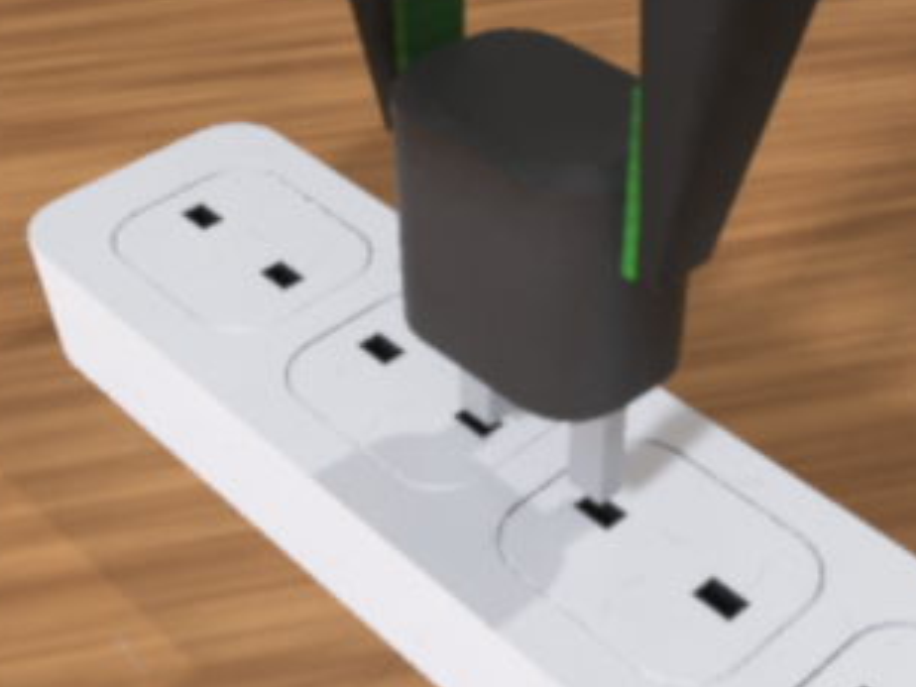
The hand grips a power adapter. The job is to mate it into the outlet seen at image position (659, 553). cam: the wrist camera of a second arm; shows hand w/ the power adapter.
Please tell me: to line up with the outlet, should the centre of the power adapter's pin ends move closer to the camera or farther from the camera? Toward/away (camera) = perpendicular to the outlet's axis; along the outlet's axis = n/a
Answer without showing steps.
Closer

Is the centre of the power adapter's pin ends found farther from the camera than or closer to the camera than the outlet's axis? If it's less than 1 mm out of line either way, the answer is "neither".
Farther

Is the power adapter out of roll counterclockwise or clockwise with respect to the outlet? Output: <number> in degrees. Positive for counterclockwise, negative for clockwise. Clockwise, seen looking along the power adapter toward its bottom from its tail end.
0

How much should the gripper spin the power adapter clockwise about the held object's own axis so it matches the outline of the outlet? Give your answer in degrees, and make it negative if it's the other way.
0

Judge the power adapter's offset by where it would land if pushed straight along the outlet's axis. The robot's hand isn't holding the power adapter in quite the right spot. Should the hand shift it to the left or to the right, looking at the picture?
It should shift it to the right.

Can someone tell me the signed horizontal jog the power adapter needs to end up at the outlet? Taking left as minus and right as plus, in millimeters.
+16.8 mm

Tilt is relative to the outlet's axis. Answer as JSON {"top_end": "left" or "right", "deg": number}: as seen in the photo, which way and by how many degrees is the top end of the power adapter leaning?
{"top_end": "right", "deg": 2}

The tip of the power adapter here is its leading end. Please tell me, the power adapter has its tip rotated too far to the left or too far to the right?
Too far to the left.

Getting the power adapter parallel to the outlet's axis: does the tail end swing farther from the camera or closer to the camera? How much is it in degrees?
Closer, 4 degrees

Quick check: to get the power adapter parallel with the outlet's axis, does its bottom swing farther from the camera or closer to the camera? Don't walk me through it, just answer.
Farther
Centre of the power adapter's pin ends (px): (538, 449)
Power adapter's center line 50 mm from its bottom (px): (544, 129)
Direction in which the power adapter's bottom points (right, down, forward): [-0.03, 0.73, 0.68]
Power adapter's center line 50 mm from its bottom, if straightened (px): (530, 144)
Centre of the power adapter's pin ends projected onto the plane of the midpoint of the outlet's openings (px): (538, 463)
